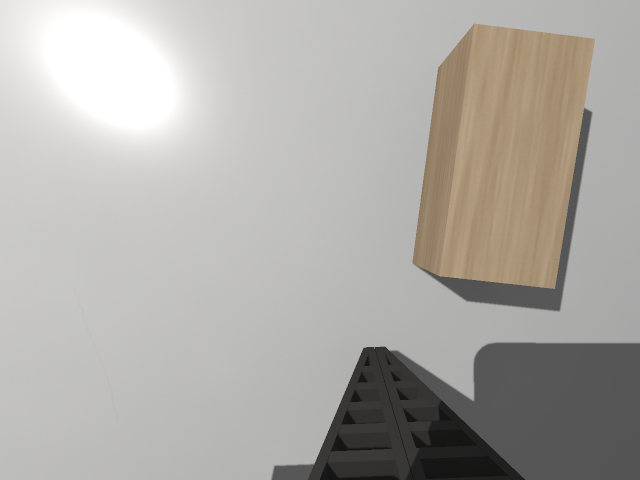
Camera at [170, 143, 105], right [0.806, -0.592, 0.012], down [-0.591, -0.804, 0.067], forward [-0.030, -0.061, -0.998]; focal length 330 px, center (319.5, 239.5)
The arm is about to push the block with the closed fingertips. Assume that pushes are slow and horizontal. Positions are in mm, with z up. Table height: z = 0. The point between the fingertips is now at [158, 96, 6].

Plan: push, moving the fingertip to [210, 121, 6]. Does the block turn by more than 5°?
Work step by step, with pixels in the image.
The push goes from [373, 363] to [466, 196].
In the image, it goes mostly up.
The center of mass is at [490, 167]. Projected to the push's height, it's at [480, 170].
The push's line passes through the center of mass.
Pushing up, through the center of mass, slides it with almost no turn.
Answer: No

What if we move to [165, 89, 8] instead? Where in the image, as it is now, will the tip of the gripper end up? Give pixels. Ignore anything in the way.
[407, 370]

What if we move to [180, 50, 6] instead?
[516, 436]

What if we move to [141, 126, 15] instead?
[268, 330]

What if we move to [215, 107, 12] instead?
[517, 224]
